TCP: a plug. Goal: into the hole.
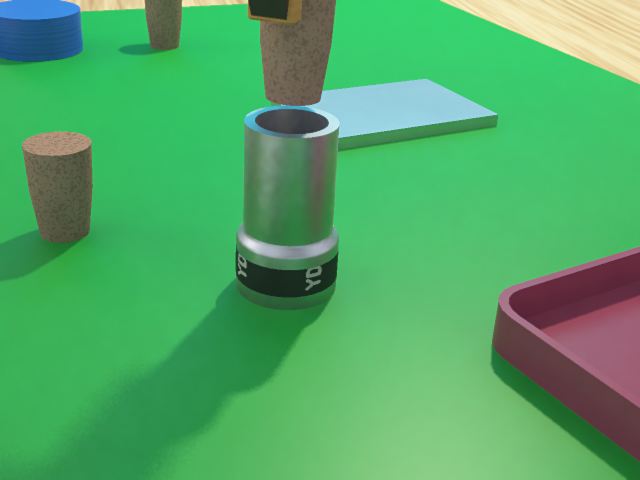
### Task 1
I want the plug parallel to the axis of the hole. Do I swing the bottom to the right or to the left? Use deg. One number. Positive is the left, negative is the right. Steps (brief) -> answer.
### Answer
Bottom at (293, 97)
10 mm back along its center line: (295, 60)
If it were straight, that would be at (294, 60)
The difference has a component of 0.5 px to the right
At about 3.85 px/mm, that's 0.5 / 3.85 = 0.1 mm
Its tail end leans asin(0.1 / 10) = 1° that way, so its bottom points to the left
Answer: -1

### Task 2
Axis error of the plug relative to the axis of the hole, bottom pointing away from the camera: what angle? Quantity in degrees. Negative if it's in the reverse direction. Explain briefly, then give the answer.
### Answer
If it were straight, the plug would be seen about 72° from end-on
It's seen about 74° from end-on
Its tail end leans 74 - 72 = 2° further from the camera, so its bottom points nearer to the camera
Answer: -2

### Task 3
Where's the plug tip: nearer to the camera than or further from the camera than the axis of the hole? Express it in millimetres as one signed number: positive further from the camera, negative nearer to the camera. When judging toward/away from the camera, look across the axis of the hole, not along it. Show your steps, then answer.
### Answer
Bottom at (293, 97), hole at (292, 121)
Gap along the axis ≈ 3.5 mm
Pushed straight in, it lands at (292, 110)
Its miss has a component of 10.8 px further from the camera
Scale that way ≈ 1.27 px/mm
Offset = 10.8 / 1.27 = 8.5 mm
Answer: 8.5

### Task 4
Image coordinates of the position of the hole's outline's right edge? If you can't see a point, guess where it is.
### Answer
(329, 122)

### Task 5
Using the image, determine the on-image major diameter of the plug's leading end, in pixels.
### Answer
55 px

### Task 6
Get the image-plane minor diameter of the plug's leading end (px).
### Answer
16 px

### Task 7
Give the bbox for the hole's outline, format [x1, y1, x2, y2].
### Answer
[254, 108, 329, 134]

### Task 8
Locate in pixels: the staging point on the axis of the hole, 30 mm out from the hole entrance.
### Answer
(296, 3)

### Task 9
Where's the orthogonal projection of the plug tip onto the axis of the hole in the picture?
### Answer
(292, 108)
